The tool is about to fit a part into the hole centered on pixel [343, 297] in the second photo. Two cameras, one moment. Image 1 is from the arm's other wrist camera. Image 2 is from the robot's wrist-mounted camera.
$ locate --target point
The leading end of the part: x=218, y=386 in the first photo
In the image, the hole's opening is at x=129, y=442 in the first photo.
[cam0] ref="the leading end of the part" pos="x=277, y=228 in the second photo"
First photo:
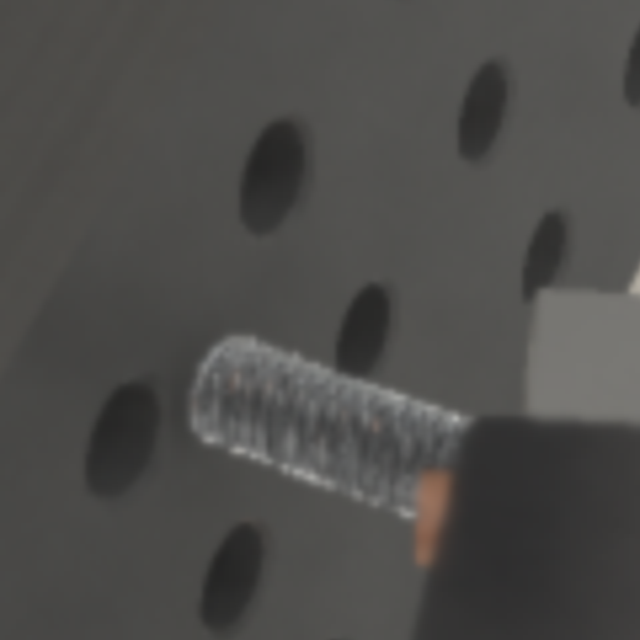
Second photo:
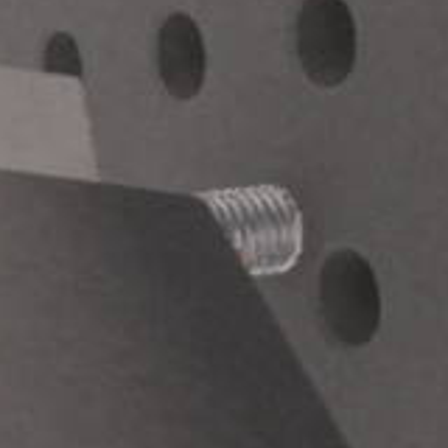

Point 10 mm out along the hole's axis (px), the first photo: x=253, y=483
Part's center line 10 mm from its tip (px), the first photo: x=336, y=430
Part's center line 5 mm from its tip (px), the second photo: x=233, y=233
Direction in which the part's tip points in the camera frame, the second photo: [0.87, -0.08, 0.48]
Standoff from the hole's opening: 0.0003 m
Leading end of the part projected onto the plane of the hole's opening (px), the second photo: x=280, y=227
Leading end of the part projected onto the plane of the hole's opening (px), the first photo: x=215, y=385
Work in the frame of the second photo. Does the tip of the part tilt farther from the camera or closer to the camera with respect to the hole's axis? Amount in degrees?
2° farther
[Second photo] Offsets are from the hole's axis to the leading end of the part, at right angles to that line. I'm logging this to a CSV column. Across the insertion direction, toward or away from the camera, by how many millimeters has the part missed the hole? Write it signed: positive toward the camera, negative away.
-7.5
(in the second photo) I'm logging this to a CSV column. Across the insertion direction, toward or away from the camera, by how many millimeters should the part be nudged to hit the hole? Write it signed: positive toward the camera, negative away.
7.5
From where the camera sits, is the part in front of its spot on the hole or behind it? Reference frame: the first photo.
behind
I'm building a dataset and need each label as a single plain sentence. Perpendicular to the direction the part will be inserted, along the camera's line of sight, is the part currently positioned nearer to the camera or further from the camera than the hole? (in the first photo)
It is positioned further from the camera.
